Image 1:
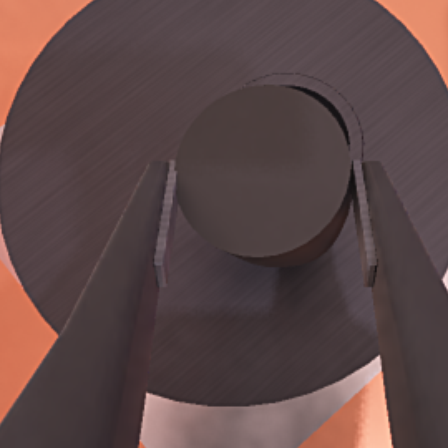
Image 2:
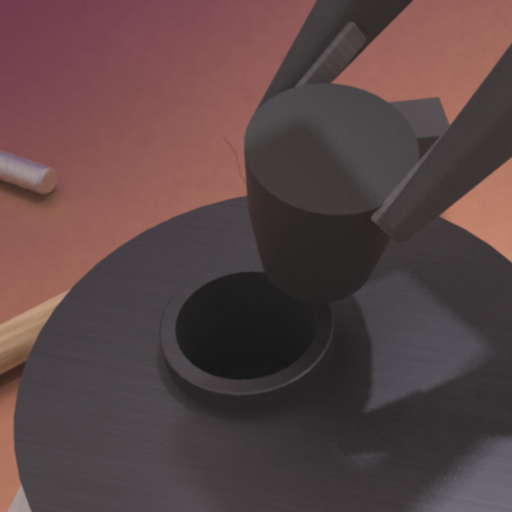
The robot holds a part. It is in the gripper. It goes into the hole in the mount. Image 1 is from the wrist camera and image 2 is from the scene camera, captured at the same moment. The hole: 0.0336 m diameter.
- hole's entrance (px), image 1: [287, 143]
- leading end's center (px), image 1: [290, 212]
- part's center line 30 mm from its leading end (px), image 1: [267, 178]
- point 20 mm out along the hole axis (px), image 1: [289, 115]
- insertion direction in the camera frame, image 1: [0.00, 0.25, 0.97]
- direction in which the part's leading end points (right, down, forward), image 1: [0.19, 0.25, 0.95]
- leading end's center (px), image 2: [317, 255]
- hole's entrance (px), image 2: [246, 322]
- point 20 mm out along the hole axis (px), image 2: [238, 263]
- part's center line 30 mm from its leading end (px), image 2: [328, 170]
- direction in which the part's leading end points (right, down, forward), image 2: [-0.06, 0.53, 0.85]
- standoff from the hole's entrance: 9.1 mm
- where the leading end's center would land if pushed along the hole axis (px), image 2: [318, 281]
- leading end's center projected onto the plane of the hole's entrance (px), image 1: [288, 220]

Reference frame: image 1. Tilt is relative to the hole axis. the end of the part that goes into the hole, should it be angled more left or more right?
left

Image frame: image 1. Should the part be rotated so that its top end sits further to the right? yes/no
yes

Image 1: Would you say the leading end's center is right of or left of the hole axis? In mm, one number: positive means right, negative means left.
2.8

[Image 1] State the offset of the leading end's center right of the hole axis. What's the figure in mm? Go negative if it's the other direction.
2.8

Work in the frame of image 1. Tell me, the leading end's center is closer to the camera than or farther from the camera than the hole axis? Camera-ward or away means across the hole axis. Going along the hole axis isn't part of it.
closer

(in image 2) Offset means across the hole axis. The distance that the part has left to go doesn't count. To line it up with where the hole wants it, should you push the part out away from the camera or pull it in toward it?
Pull in

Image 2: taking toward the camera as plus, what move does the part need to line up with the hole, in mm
+11.3 mm

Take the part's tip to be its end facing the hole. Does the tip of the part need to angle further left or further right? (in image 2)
Further right
